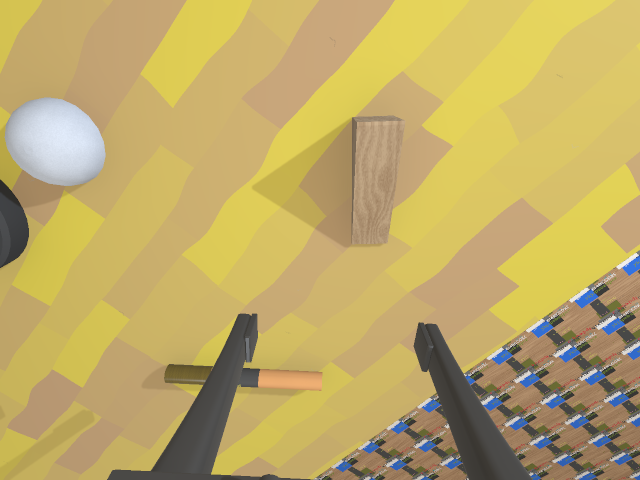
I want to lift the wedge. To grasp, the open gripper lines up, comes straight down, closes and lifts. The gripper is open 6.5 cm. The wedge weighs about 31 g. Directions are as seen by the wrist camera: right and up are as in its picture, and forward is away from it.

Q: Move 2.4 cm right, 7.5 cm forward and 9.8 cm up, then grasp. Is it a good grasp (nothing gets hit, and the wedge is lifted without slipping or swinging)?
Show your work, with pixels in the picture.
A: Open fingertips: [317, 140] and [420, 146]
Their height above the table: 1.8 cm
Way in: clear.
The fingers overlap it by 1.7 cm from their tips.
Width at the pads: 2.8 cm
Once gripped, the pads press on it about 5° from head-on.
Weight: about 31 g
Center of mass: [373, 169], 1.8 cm horizontally from the middle of where it's gripped
The pads can hold that.
Answer: Yes

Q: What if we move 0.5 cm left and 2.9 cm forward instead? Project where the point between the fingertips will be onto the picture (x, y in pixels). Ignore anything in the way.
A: [324, 314]

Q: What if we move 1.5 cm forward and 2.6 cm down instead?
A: [335, 378]

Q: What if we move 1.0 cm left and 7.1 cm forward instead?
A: [315, 299]

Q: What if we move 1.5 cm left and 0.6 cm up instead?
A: [301, 314]

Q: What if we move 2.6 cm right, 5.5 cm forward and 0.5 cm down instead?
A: [376, 312]

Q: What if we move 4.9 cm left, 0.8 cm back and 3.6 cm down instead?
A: [211, 429]

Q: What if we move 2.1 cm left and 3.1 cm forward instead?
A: [292, 313]
